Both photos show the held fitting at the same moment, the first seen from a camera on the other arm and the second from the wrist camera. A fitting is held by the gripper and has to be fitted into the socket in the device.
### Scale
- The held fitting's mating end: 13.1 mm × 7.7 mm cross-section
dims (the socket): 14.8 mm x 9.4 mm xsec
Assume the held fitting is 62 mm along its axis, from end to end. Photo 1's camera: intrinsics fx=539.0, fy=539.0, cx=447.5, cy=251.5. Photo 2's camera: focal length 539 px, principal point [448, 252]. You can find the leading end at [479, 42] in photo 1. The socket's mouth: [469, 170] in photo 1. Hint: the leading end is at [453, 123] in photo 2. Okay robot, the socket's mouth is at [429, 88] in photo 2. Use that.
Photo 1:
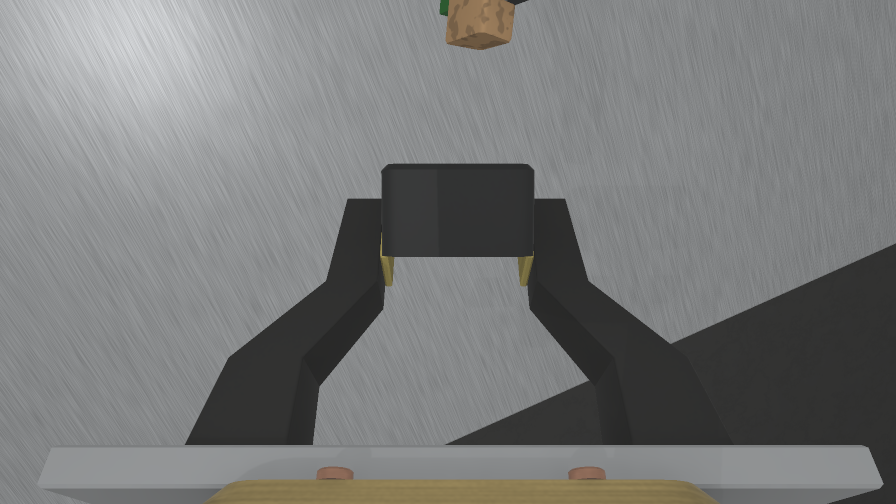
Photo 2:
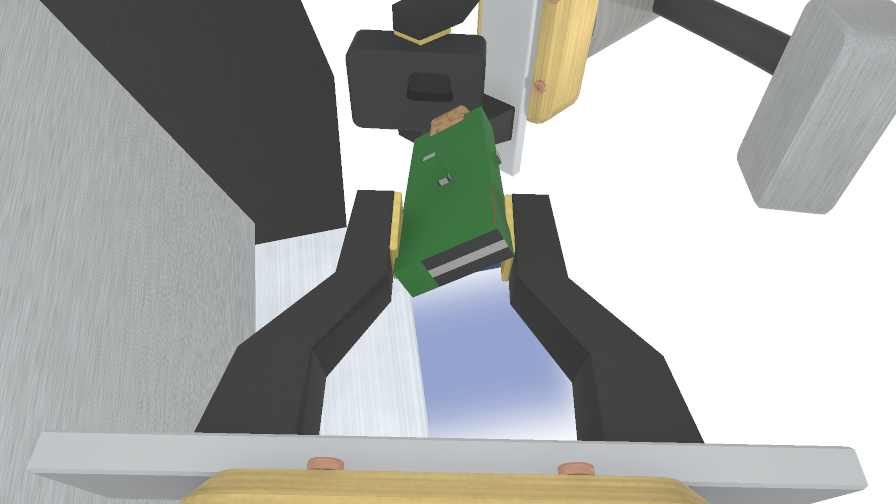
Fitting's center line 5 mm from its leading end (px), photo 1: [482, 13]
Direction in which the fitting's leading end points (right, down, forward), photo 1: [-0.10, 0.99, 0.14]
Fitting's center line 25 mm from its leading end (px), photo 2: [453, 167]
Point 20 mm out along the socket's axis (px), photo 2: [423, 121]
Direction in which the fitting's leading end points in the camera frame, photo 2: [0.01, -0.62, 0.78]
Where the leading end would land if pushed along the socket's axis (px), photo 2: [457, 85]
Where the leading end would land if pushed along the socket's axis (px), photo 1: [478, 166]

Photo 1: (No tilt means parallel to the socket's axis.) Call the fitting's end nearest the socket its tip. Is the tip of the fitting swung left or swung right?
It's swung left.

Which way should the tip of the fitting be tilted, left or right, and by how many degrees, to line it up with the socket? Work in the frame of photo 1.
Right, 6 degrees

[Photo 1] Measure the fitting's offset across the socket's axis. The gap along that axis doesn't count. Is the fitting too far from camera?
No

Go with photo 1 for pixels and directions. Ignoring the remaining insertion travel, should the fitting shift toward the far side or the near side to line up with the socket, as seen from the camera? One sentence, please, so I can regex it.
It should shift toward the far side.

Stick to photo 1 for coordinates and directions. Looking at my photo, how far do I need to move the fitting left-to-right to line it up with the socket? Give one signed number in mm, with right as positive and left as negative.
-1.7 mm

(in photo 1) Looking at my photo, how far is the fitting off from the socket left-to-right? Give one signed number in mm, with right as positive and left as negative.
+1.7 mm

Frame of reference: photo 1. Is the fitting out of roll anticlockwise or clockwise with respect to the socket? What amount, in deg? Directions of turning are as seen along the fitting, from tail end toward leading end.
30° anticlockwise

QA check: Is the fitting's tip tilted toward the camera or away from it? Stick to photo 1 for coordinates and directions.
The tip is tilted 3° away from the camera.

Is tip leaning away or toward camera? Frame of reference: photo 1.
away
